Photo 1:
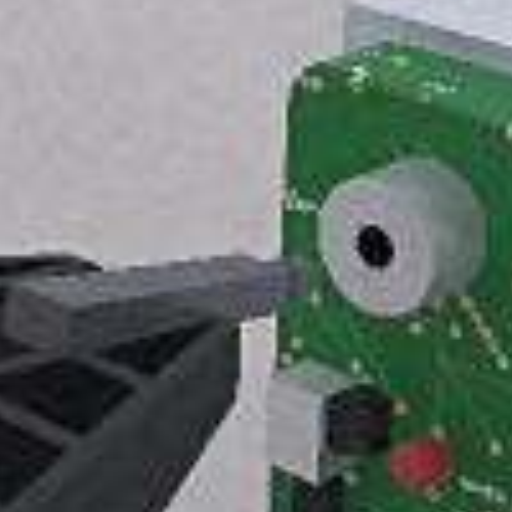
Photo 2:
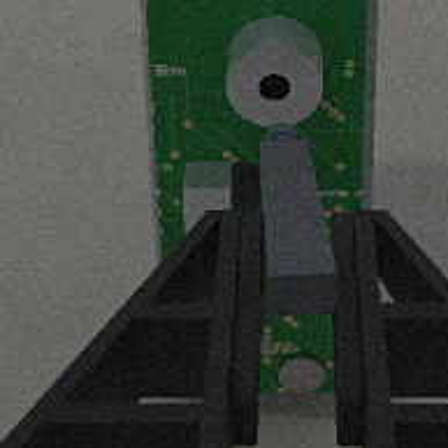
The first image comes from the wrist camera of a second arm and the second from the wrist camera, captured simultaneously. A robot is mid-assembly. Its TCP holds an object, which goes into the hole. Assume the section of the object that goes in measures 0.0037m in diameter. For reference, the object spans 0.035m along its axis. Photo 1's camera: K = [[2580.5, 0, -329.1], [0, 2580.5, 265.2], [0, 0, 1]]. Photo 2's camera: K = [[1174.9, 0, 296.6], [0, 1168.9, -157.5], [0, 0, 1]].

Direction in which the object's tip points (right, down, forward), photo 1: [0.76, -0.10, 0.65]
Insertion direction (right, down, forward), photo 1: [0.81, -0.27, 0.52]
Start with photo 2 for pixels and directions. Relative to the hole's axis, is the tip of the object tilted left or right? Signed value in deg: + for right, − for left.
-4
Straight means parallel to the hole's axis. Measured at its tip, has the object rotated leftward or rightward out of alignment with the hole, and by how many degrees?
Leftward, 4°
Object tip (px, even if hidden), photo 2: (280, 130)
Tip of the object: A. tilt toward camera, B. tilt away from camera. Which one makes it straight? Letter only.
A
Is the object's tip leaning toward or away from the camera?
It's leaning away from the camera.
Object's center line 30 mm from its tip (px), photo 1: (80, 313)
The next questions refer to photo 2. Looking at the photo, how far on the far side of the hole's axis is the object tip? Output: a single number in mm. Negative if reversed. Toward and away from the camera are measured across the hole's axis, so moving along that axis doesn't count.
-0.5
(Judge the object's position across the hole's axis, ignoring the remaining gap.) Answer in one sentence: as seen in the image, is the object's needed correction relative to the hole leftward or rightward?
Its needed correction is leftward.
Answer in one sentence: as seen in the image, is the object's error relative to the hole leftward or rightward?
Its error is rightward.
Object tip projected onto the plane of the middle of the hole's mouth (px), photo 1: (383, 245)
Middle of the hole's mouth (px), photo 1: (374, 247)
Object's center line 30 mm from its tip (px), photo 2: (298, 264)
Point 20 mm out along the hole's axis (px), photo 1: (216, 310)
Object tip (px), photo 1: (308, 275)
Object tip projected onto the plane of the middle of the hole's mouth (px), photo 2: (281, 84)
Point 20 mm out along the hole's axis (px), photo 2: (271, 189)
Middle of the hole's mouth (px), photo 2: (274, 87)
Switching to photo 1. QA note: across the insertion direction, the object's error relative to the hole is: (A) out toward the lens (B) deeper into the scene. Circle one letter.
A
